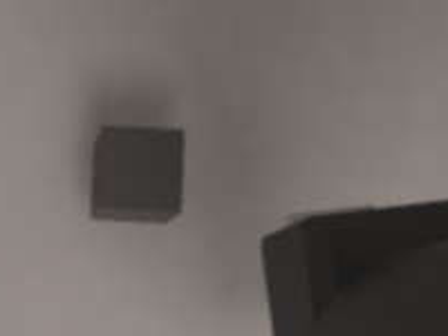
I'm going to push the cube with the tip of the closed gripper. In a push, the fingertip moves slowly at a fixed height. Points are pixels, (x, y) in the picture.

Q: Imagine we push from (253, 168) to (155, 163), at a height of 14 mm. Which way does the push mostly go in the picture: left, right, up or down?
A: left

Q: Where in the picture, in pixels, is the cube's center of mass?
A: (135, 176)

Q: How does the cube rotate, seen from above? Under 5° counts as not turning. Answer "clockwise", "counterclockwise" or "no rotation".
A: counterclockwise
